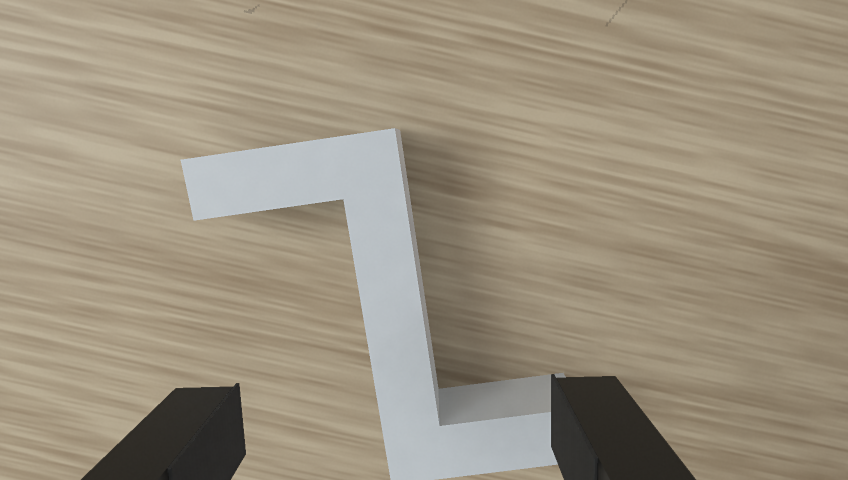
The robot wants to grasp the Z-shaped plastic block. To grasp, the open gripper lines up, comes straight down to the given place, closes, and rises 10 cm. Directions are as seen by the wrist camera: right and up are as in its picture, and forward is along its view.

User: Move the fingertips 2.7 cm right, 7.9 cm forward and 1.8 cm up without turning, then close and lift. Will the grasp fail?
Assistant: Yes.
